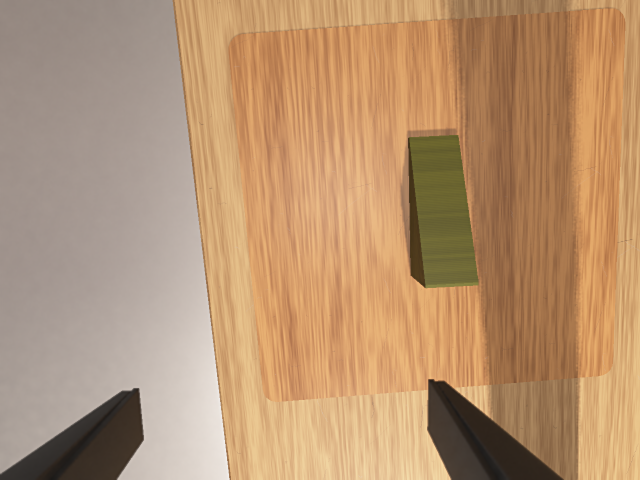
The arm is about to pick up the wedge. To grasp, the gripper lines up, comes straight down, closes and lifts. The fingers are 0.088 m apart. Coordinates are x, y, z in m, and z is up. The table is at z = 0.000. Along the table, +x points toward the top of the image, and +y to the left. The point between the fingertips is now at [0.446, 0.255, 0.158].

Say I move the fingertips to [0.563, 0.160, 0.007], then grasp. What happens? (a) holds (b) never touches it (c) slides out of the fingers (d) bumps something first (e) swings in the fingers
b

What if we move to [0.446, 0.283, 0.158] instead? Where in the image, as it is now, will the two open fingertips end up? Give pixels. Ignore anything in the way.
[49, 414] and [337, 405]

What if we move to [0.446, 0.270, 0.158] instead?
[91, 414] and [377, 404]

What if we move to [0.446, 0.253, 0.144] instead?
[167, 387] and [419, 380]

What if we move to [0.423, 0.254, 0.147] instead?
[165, 454] and [417, 446]

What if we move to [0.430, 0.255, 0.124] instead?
[184, 398] and [398, 391]

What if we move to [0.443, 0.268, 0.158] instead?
[98, 421] and [383, 412]
